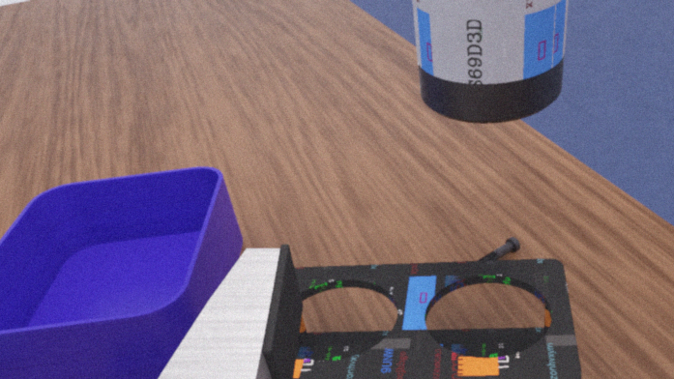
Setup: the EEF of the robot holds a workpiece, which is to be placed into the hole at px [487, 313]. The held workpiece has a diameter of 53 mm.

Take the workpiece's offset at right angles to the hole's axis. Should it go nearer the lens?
Yes

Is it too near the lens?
No

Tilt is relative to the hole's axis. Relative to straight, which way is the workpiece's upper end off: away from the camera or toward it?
Its upper end is off toward the camera.

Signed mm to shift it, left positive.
4.2 mm

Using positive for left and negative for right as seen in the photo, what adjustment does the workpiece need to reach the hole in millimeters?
+4.2 mm
